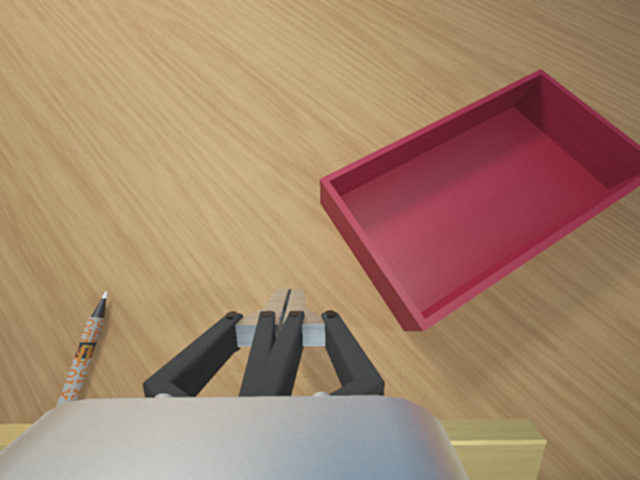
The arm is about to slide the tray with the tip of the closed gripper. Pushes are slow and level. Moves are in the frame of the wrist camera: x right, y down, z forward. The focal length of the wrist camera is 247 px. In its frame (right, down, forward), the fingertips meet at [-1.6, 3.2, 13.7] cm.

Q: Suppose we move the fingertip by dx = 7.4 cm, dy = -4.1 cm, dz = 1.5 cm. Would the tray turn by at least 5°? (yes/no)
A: no

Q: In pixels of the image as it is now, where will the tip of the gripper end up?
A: [414, 225]

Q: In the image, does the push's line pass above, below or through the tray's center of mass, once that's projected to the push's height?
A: Through it

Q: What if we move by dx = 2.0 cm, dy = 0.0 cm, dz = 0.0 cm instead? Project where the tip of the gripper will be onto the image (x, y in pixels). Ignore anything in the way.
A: [326, 297]

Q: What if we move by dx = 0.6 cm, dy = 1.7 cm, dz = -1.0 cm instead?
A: [299, 336]
